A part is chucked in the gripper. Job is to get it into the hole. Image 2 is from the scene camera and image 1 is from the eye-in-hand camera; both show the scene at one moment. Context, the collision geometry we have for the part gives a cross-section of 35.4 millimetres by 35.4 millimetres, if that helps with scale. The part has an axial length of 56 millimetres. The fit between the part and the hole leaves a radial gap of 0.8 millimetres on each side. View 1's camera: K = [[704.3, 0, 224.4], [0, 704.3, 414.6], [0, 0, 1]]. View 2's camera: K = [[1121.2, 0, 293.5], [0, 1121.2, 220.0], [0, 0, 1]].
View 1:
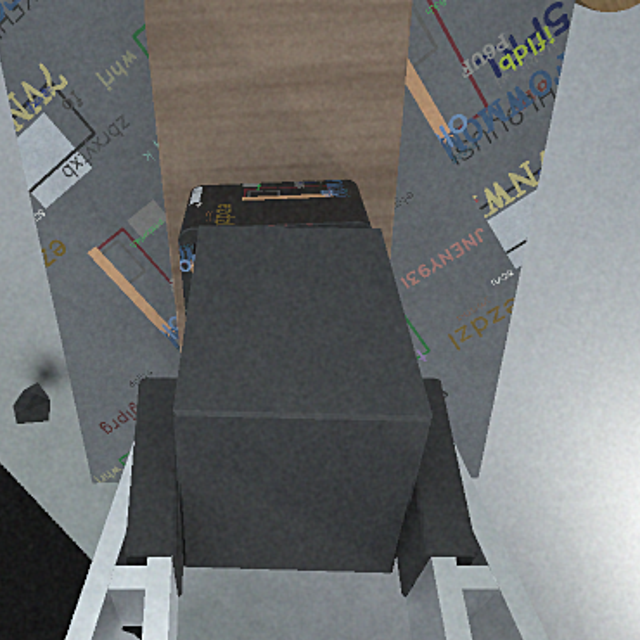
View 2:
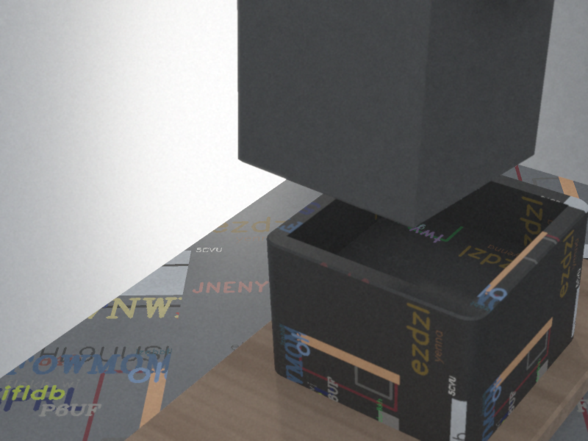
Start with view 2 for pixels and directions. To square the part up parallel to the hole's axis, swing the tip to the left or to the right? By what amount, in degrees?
right, 3°

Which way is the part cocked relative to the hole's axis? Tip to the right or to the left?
left

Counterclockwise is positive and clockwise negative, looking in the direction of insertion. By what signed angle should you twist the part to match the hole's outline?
+3°

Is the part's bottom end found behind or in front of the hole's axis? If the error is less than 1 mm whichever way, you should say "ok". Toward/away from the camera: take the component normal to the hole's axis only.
in front

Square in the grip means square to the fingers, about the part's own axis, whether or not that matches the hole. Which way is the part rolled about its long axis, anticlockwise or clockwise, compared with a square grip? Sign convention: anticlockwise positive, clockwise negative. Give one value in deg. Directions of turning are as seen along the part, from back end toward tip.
0

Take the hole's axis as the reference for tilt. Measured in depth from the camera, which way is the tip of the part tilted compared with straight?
Toward the camera

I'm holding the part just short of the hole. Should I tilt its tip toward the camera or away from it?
Away from the camera.

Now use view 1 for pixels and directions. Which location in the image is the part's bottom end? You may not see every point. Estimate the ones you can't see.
(284, 303)

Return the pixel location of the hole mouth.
(275, 313)

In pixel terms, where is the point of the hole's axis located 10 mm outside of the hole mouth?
(276, 333)

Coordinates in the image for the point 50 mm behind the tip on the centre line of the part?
(292, 473)

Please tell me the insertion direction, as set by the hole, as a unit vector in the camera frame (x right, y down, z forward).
[0.05, -0.58, 0.81]

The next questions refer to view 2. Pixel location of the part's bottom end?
(387, 160)

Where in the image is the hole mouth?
(429, 220)

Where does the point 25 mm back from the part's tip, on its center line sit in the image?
(396, 14)

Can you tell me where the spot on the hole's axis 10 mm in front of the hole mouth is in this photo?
(430, 172)

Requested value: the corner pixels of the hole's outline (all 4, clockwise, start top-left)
(286, 235), (398, 152), (569, 205), (468, 305)

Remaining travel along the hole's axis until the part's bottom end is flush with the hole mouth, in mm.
17 mm

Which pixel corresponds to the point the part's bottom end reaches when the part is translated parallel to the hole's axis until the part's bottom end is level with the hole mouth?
(386, 246)

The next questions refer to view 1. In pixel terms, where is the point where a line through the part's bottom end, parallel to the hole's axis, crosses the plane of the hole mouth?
(282, 269)
